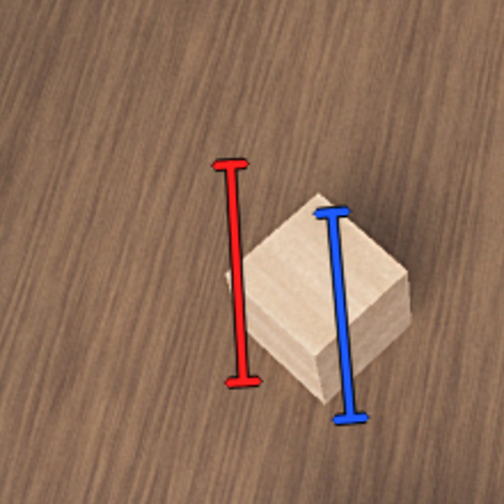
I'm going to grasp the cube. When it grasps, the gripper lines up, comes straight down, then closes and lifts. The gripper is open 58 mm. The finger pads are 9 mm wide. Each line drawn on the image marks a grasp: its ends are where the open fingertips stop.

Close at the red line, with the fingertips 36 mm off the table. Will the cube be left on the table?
Yes
